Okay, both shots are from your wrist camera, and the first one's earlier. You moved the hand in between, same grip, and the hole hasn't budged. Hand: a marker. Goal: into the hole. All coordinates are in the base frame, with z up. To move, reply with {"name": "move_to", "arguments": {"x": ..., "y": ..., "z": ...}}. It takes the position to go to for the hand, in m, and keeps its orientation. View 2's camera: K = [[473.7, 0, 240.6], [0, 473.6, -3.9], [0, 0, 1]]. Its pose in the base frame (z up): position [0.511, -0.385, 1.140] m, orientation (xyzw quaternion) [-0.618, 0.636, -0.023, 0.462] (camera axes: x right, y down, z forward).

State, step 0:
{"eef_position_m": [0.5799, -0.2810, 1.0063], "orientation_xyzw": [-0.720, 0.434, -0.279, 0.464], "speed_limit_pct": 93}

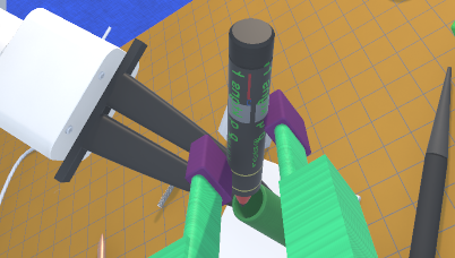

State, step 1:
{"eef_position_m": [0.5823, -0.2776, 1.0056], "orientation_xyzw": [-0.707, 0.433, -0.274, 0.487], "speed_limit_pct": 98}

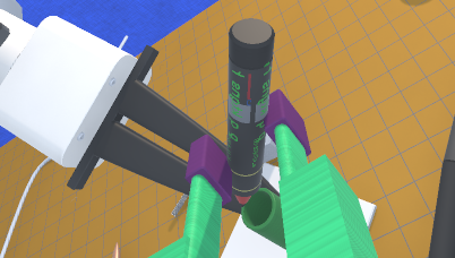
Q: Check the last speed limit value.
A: 98%
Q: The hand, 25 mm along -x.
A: {"name": "move_to", "arguments": {"x": 0.5573, "y": -0.2776, "z": 1.0056}}
